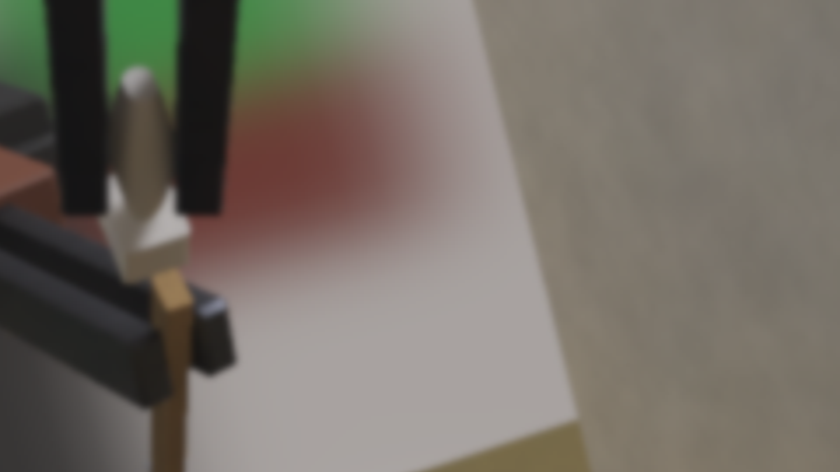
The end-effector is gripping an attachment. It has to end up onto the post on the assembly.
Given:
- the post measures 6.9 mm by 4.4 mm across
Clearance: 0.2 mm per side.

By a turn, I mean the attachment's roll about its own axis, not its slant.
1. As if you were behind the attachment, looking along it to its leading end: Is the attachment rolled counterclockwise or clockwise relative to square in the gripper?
counterclockwise
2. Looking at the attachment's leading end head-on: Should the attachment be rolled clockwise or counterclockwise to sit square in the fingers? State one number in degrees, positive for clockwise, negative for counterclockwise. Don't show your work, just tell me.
-20
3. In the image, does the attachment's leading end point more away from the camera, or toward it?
away
